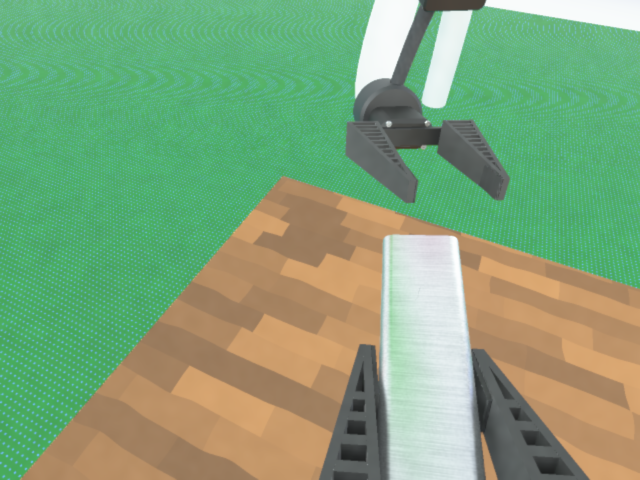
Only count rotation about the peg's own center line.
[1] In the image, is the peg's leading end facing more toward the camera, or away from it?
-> Away
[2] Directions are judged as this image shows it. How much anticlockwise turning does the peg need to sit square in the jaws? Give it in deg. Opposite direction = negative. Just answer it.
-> -4
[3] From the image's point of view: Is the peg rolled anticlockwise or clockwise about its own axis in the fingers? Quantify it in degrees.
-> Anticlockwise, 4 degrees
